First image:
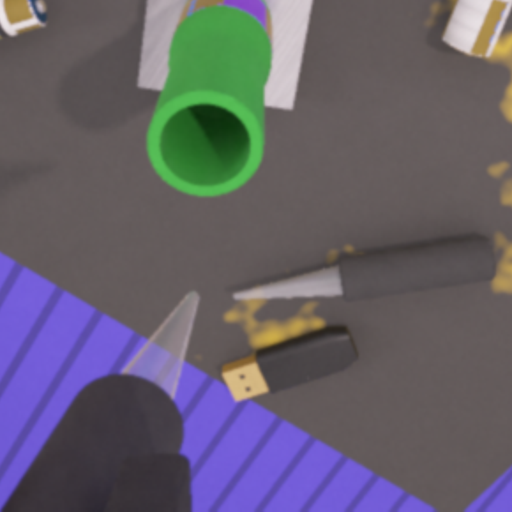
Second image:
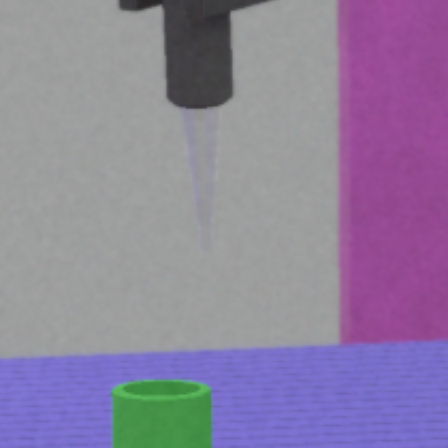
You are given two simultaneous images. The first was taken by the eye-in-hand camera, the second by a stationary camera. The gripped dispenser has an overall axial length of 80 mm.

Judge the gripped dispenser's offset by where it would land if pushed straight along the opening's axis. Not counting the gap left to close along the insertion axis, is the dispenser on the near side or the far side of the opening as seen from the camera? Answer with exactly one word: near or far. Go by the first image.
far
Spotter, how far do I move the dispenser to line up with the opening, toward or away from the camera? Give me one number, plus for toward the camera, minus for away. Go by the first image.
+12.7 mm
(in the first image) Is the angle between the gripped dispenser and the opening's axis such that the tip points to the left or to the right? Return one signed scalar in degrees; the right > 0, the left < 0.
+9.3
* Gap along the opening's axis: 2.83 cm
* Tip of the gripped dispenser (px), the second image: (206, 250)
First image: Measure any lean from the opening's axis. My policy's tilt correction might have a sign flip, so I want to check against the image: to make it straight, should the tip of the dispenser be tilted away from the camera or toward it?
The tip should be tilted toward the camera.
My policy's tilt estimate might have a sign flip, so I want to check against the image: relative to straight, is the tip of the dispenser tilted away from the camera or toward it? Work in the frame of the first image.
The tip is tilted away from the camera.
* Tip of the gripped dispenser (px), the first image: (193, 296)
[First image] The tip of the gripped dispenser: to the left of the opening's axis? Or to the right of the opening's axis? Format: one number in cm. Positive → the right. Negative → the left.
+0.20
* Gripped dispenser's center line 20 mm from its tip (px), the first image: (158, 363)
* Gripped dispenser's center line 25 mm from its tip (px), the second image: (201, 137)
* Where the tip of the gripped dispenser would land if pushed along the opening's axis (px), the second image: (208, 380)
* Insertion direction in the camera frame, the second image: [0.03, 0.99, 0.14]
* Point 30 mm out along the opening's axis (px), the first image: (190, 229)
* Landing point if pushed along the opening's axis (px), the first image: (206, 208)
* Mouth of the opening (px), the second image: (161, 388)
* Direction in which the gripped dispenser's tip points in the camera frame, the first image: [0.06, -0.20, 0.98]
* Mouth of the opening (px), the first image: (205, 145)
